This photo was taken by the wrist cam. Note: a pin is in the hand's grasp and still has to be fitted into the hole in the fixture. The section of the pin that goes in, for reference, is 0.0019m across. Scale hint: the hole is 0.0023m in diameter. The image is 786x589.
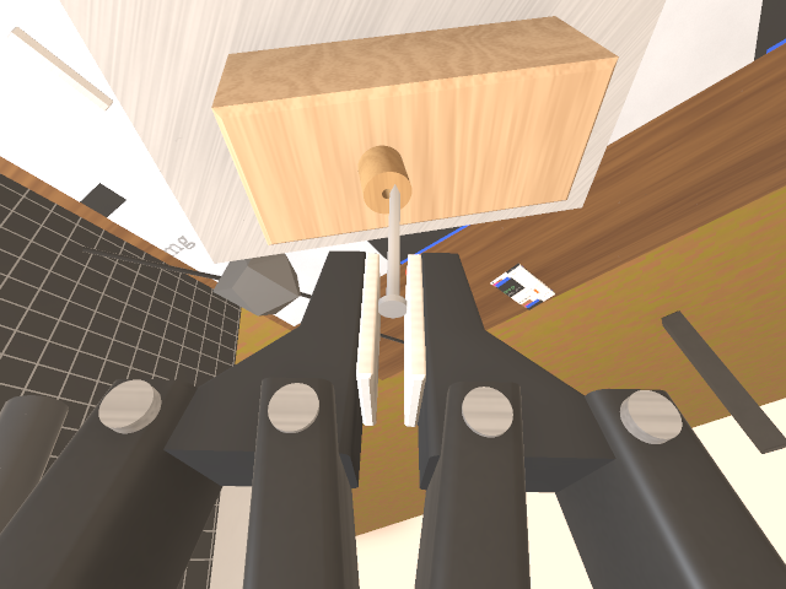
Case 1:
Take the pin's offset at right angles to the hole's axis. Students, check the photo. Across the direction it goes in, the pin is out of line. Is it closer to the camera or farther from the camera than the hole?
Closer

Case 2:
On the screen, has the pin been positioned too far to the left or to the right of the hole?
It has been positioned too far to the right.

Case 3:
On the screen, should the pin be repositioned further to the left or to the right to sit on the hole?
It should be repositioned further to the left.

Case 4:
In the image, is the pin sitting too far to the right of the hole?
Yes

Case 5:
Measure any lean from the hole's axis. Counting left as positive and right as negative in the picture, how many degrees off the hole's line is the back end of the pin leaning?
11°

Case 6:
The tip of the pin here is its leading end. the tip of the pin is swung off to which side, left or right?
right

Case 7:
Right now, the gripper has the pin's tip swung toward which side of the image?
Right
